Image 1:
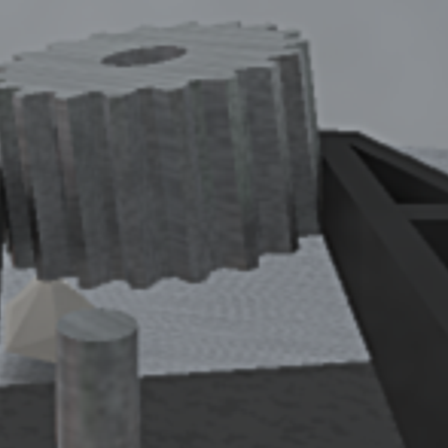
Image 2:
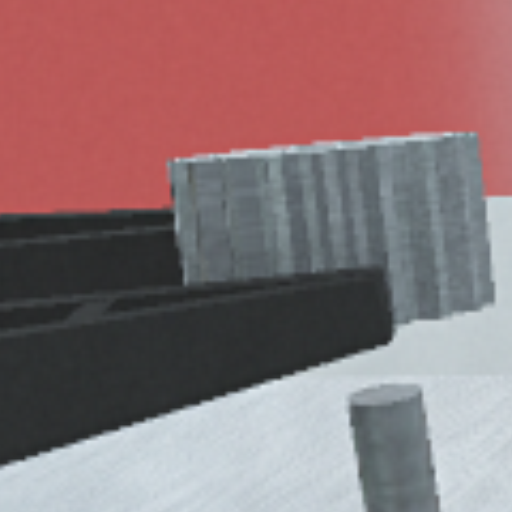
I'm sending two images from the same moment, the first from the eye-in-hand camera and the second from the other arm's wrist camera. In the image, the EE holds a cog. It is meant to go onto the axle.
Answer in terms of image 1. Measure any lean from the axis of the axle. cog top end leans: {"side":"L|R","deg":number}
{"side":"L","deg":7}

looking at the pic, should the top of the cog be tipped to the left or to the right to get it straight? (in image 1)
right

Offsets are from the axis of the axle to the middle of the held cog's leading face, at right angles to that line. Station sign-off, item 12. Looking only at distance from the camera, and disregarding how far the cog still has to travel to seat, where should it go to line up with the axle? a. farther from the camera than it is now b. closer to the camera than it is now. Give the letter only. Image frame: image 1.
a

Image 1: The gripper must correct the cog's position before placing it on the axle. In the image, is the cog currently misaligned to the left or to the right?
To the right
